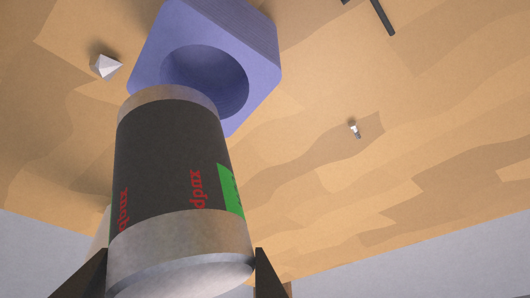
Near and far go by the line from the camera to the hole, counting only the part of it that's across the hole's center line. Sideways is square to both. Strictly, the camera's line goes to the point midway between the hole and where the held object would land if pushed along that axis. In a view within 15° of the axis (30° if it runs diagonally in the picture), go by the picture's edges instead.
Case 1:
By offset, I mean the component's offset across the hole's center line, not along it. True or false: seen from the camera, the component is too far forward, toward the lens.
False
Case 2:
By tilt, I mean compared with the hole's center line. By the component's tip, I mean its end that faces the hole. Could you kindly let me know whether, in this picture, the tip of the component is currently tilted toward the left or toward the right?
The tip is tilted toward the left.
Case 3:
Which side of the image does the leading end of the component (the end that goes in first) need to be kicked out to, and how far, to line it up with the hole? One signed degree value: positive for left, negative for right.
-15°
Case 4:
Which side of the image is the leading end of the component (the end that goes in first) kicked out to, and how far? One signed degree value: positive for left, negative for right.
15°
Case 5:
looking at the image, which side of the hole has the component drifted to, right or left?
left
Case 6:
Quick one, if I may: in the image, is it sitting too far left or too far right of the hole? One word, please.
left
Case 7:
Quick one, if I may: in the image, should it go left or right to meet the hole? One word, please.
right
